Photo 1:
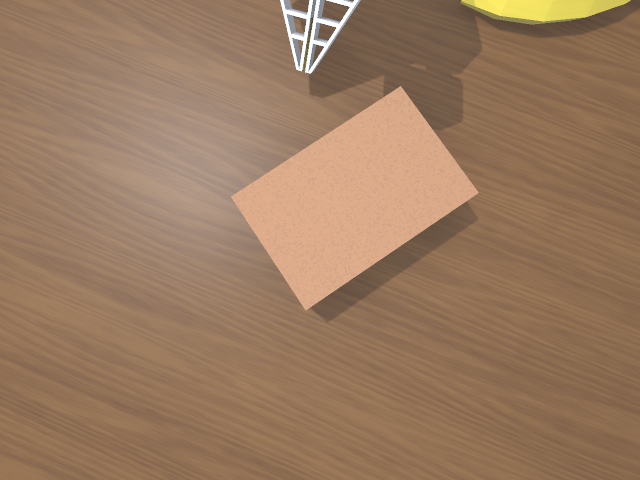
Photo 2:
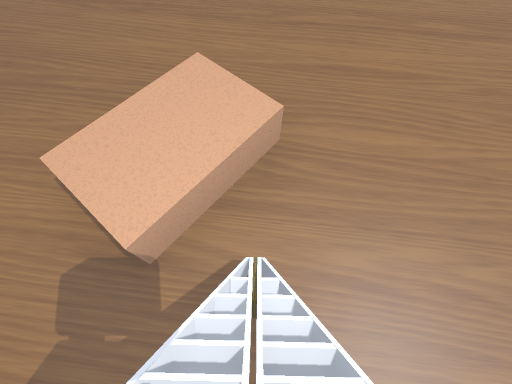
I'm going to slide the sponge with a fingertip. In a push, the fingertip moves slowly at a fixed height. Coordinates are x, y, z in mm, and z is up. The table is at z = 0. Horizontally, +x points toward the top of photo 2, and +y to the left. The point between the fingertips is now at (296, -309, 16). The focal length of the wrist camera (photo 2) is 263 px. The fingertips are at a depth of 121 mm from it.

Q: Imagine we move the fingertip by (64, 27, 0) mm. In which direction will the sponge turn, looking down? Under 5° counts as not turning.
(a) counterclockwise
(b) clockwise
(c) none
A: a

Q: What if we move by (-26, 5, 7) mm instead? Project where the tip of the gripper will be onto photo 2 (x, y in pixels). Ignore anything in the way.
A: (241, 328)

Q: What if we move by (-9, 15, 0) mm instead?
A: (220, 285)

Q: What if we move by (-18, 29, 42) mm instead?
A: (154, 297)
